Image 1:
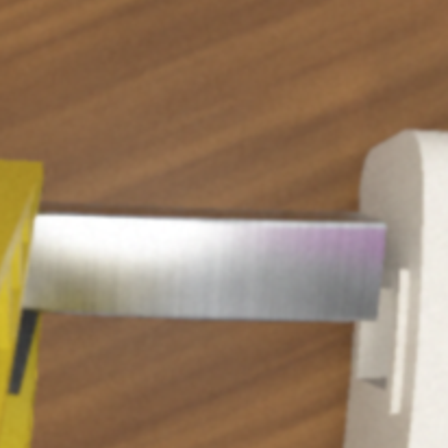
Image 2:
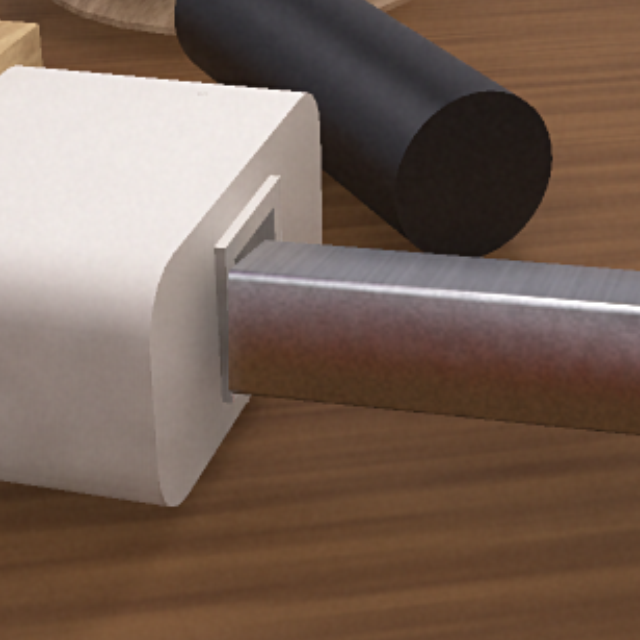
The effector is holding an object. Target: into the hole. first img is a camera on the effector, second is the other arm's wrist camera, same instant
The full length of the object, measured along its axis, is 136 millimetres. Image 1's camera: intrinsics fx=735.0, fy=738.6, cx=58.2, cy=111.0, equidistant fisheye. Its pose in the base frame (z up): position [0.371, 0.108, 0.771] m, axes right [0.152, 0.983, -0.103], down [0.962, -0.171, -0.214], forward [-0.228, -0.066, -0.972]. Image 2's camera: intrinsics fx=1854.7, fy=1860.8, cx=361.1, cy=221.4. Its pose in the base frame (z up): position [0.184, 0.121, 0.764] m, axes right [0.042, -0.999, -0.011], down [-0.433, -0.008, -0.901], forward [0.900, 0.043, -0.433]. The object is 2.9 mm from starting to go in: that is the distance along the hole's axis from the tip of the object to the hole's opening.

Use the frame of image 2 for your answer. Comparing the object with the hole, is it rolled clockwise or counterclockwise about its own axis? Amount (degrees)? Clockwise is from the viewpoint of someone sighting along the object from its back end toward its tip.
11° clockwise

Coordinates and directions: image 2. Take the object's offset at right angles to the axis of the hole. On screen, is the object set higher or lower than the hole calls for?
lower

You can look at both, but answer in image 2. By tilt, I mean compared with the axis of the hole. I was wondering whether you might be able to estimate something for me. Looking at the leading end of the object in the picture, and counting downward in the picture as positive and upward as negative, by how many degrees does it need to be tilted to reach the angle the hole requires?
-2°

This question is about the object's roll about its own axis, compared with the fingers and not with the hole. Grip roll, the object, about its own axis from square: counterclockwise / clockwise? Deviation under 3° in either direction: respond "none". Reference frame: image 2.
Counterclockwise

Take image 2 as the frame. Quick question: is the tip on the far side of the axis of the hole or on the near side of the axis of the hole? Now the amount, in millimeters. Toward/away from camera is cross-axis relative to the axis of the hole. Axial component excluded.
11.2 mm to the near side
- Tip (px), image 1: (366, 264)
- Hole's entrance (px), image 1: (374, 336)
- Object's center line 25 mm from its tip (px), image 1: (209, 261)
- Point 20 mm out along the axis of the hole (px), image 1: (252, 334)
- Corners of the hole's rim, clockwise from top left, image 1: (362, 287), (393, 289), (386, 391), (356, 377)
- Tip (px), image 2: (248, 315)
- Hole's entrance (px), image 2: (256, 287)
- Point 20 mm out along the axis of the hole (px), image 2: (412, 306)
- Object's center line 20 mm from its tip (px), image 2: (413, 330)
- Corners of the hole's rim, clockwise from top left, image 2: (273, 206), (277, 313), (239, 371), (234, 259)
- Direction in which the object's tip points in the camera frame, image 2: [-0.97, -0.08, 0.24]
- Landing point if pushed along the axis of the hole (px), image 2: (225, 312)
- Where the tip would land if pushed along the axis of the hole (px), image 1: (383, 264)

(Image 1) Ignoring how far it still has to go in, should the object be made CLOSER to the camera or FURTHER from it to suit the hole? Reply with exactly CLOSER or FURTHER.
FURTHER
